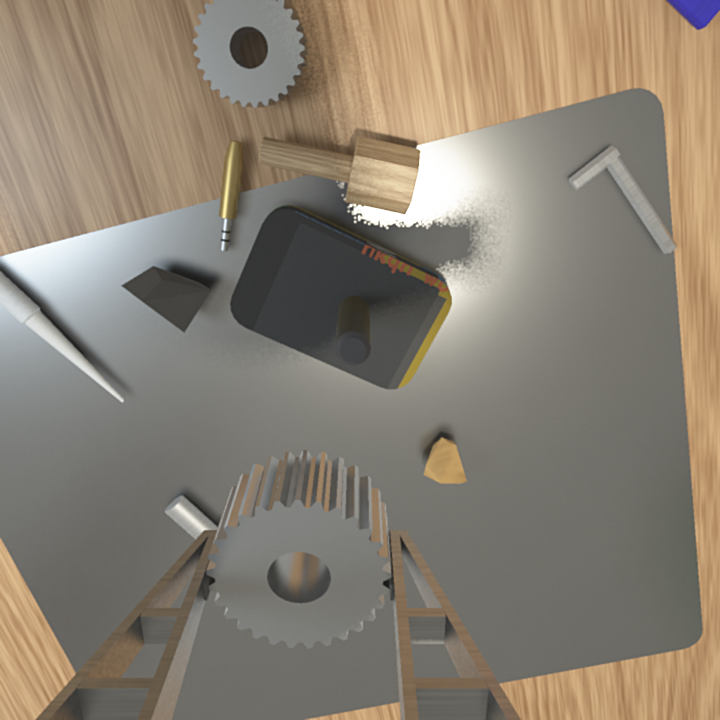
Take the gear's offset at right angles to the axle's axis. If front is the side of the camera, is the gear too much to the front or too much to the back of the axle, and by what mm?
Too much to the back, 14 mm.
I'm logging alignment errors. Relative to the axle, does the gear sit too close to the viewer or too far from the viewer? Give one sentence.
It sits too far from the viewer.
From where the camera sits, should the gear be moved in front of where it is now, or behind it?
in front
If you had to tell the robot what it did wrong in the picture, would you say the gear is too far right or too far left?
I'd say it's too far left.
